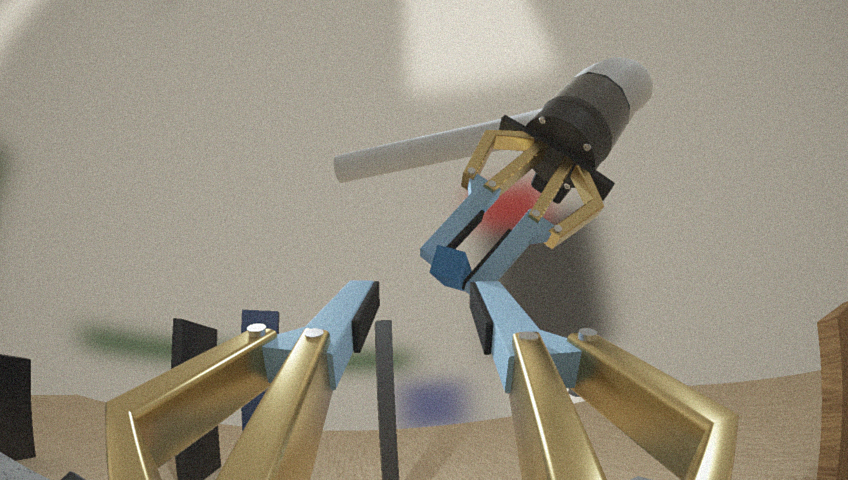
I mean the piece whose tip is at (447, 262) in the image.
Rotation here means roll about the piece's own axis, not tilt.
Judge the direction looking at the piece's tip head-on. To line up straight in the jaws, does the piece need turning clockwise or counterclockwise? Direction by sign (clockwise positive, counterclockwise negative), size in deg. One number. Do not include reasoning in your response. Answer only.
22
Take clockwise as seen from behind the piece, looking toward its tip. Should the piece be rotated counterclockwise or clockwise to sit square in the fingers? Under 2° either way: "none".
counterclockwise
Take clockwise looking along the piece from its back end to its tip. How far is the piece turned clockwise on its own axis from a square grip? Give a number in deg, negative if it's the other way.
22
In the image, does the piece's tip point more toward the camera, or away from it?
toward
